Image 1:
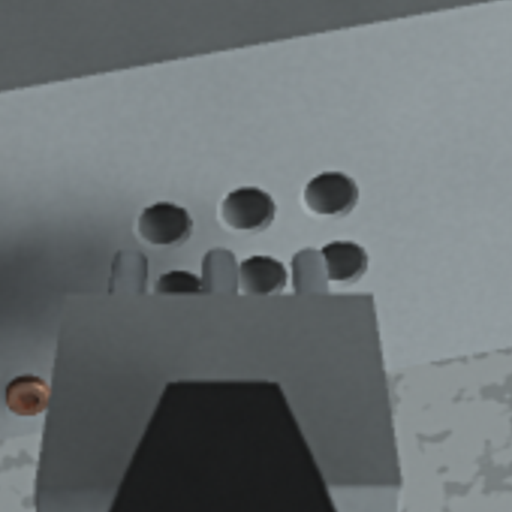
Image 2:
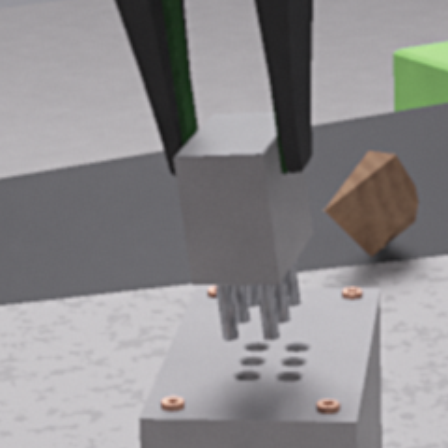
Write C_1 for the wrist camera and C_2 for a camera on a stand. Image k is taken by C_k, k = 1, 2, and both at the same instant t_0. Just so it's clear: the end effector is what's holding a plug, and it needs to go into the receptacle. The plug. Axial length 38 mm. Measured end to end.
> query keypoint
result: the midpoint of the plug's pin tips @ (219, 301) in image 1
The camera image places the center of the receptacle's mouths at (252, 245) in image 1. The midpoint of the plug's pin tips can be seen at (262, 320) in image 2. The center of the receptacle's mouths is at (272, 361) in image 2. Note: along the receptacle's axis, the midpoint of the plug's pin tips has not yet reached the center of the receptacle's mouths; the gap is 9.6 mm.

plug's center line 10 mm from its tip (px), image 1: (219, 363)
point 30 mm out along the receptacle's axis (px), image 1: (288, 457)
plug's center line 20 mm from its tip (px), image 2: (249, 222)
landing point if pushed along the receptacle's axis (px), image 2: (264, 368)
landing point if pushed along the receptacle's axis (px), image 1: (211, 241)
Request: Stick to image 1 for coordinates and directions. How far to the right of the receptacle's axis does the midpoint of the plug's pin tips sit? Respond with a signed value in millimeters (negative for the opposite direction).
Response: -4
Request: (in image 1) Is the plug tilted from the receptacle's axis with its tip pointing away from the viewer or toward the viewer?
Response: away
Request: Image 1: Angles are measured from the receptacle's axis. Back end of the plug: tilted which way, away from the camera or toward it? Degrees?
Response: Toward the camera, 5°
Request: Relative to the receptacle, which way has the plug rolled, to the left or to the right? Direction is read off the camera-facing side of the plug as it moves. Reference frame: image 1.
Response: right
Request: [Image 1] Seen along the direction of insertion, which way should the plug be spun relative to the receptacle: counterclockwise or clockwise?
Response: It should be spun counterclockwise.
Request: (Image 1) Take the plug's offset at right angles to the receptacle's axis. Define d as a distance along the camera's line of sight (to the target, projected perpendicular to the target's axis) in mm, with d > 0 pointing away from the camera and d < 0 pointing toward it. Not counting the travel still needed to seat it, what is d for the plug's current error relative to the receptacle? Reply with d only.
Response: -1
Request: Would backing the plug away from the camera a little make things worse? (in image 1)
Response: No
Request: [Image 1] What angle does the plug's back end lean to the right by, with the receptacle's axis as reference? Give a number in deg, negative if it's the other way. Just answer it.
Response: -4
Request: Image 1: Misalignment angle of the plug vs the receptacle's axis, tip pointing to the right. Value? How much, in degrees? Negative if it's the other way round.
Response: +4
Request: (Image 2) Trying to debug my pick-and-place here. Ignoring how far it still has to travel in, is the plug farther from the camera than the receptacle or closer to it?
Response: Closer
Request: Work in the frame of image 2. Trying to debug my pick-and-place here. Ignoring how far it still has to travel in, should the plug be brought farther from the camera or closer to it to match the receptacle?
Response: Farther
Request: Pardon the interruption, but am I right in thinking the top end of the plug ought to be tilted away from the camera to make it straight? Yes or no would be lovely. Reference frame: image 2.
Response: Yes
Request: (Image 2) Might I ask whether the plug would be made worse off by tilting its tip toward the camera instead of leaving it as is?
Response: No
